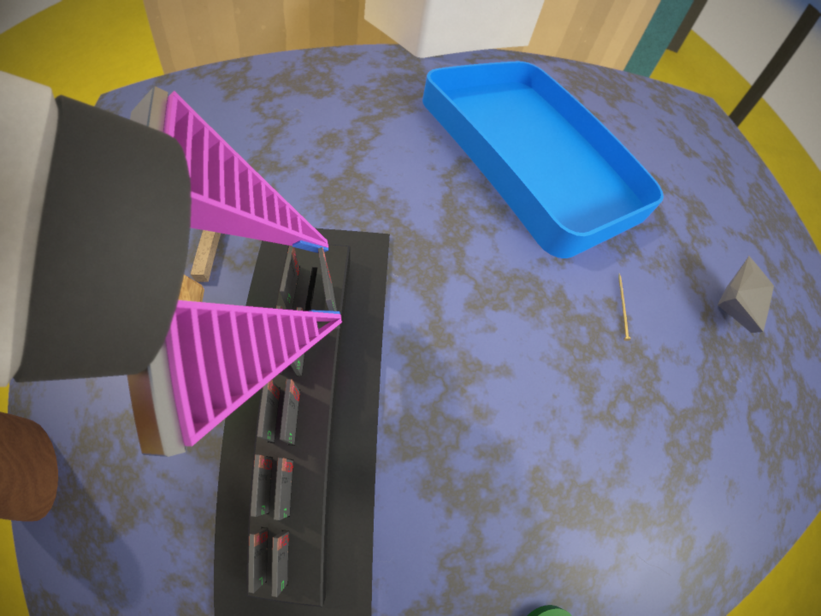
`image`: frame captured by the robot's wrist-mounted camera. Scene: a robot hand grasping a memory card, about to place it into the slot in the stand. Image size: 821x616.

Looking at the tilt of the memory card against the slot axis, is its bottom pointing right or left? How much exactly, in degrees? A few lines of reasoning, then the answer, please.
Bottom at [333, 305]
30 mm back along its center line: [324, 274]
If it were straight, that would be at [329, 272]
The difference has a component of 4.8 px left
At about 2.49 px/mm, that's 4.8 / 2.49 = 1.9 mm
Its upper end leans asin(1.9 / 30) = 4° that way, so its bottom points right
Answer: right, 4°

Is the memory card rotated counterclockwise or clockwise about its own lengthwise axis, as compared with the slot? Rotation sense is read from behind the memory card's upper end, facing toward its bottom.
counterclockwise

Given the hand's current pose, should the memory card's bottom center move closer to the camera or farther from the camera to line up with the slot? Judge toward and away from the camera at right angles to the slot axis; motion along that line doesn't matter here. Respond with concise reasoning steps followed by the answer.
Bottom at [333, 305], slot at [311, 289]
Gap along the axis ≈ 2.3 mm
Pushed straight in, it lands at [333, 307]
Its miss has a component of 22.2 px closer to the camera
Scale that way ≈ 1.86 px/mm
Offset = 22.2 / 1.86 = 11.9 mm
Answer: farther

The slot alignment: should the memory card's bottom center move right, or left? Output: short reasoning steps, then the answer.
Bottom at [333, 305], slot at [311, 289]
Gap along the axis ≈ 2.3 mm
Pushed straight in, it lands at [333, 307]
Its miss has a component of 18.9 px right
Scale that way ≈ 2.07 px/mm
Offset = 18.9 / 2.07 = 9.1 mm
Answer: left
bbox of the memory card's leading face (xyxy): [327, 282, 339, 329]
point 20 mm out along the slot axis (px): [306, 267]
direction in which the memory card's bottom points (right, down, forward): [-0.08, 0.40, 0.91]
